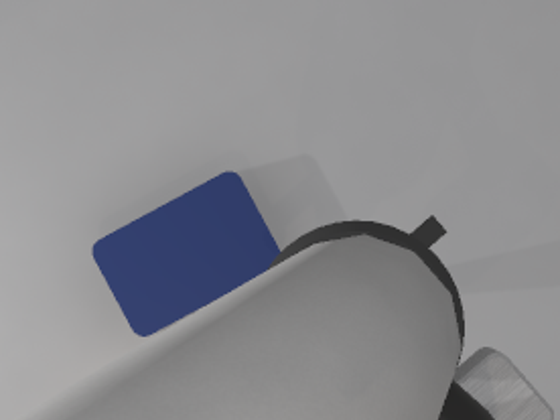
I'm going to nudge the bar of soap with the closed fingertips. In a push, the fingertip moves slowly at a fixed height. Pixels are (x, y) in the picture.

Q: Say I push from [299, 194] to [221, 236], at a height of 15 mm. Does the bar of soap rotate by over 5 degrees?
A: No
